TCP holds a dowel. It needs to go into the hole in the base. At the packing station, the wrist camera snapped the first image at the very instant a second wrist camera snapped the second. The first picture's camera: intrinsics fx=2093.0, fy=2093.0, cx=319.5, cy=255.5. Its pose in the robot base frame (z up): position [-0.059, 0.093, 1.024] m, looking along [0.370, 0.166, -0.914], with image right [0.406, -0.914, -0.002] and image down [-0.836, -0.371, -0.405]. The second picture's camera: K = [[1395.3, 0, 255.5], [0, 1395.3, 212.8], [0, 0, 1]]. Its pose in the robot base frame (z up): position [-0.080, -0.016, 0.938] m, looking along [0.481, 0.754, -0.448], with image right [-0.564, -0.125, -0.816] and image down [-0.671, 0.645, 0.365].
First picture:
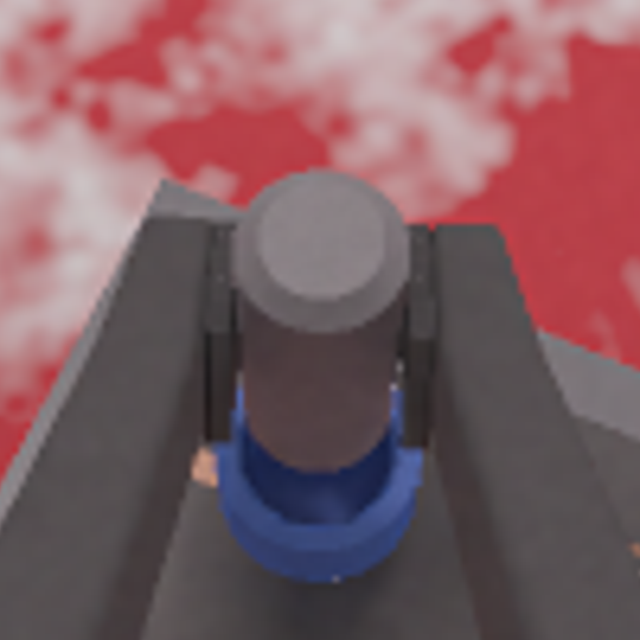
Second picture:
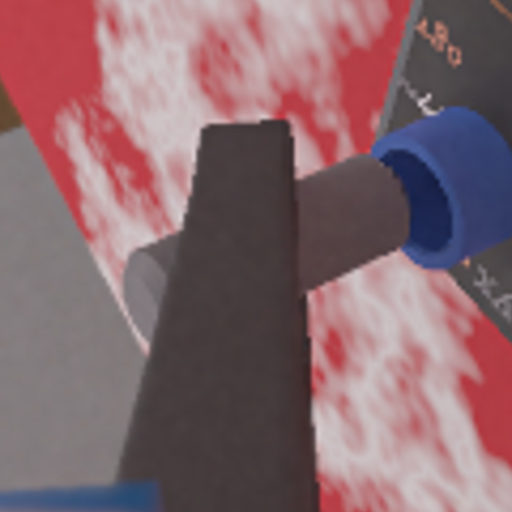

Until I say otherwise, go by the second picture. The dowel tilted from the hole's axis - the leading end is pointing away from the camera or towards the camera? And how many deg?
Away, 1 degree
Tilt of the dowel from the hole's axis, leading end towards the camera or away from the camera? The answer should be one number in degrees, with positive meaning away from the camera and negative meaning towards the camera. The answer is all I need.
1
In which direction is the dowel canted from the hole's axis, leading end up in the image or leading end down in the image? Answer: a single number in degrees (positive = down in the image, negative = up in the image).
0
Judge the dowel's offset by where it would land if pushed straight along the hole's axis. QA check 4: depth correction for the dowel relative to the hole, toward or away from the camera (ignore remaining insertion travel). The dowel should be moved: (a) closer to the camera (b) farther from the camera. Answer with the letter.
a
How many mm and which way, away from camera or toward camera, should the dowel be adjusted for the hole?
3.0 mm toward the camera.
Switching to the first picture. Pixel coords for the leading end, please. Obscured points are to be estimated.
(317, 407)
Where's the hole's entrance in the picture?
(317, 450)
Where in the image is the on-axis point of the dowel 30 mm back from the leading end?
(320, 280)
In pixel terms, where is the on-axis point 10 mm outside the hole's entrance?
(317, 414)
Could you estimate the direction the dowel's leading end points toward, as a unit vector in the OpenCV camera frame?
[-0.01, 0.40, 0.92]
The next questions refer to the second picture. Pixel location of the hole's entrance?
(413, 203)
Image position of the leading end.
(387, 197)
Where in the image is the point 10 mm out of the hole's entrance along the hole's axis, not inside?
(353, 231)
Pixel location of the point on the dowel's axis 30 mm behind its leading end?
(198, 283)
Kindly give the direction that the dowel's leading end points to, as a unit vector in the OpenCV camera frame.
[0.82, -0.36, 0.46]
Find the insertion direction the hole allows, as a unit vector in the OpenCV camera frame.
[0.82, -0.36, 0.45]
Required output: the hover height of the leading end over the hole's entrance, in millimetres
1.3 mm
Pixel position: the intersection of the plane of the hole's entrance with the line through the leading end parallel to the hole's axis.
(395, 193)
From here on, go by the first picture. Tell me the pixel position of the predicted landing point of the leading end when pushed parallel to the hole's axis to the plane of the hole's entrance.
(317, 412)
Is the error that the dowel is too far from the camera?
Yes
